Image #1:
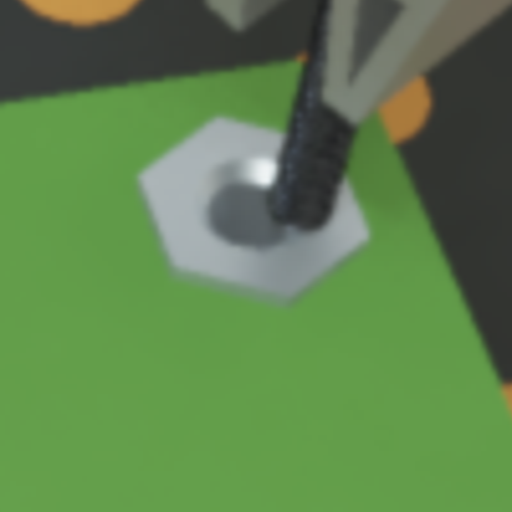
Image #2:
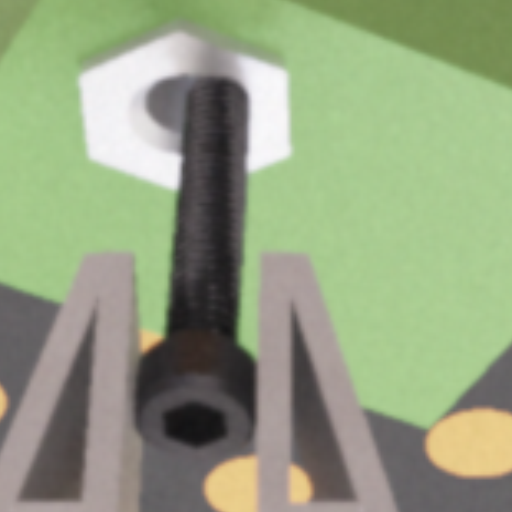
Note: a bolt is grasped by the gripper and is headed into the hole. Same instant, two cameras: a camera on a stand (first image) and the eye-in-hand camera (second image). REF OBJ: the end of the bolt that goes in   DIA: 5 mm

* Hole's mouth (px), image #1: (253, 205)
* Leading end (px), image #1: (298, 209)
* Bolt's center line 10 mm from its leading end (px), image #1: (326, 113)
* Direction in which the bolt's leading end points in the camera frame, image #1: [-0.06, 0.69, 0.72]
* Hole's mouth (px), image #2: (186, 115)
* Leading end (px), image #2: (219, 99)
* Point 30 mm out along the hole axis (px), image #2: (163, 488)
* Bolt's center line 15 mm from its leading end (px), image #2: (207, 259)
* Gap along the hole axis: 0 mm
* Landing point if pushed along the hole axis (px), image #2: (219, 96)
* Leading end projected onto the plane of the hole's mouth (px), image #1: (298, 212)
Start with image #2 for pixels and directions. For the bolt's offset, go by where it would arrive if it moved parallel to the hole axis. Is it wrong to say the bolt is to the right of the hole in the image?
No
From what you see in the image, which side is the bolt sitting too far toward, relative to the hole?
The right
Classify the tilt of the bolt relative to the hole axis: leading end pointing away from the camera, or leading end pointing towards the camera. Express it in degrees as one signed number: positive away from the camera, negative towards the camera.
4
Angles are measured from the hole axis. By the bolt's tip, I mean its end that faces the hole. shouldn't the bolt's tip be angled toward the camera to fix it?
yes
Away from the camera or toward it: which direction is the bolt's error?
Toward the camera.
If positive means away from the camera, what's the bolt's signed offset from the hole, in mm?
-2 mm
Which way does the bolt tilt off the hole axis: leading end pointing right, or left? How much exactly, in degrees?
1 degree right
